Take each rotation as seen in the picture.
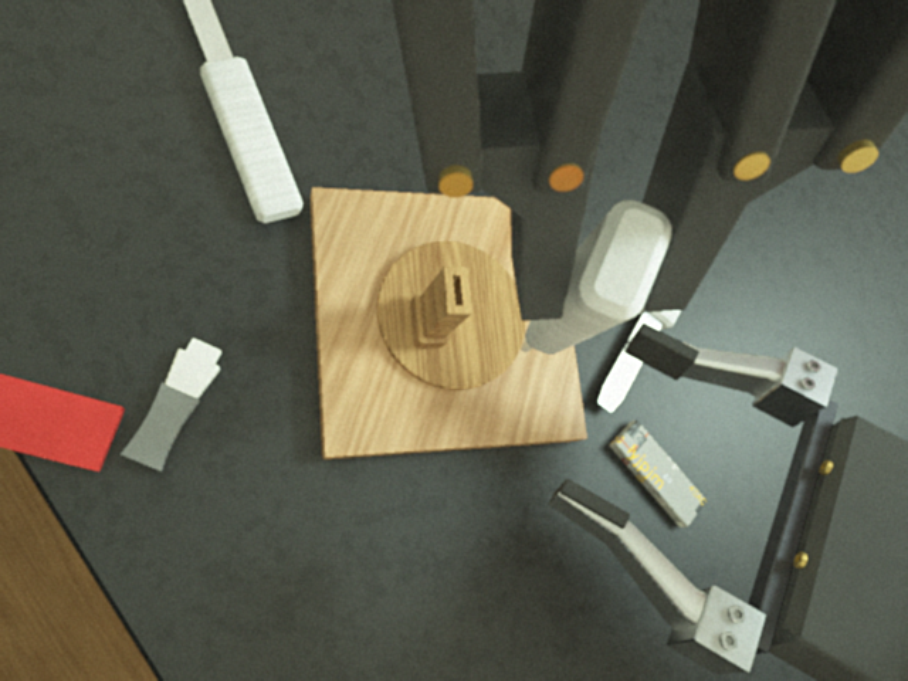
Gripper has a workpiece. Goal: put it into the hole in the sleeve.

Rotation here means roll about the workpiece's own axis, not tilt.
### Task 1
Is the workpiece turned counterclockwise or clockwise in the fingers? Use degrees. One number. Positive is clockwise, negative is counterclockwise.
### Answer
27
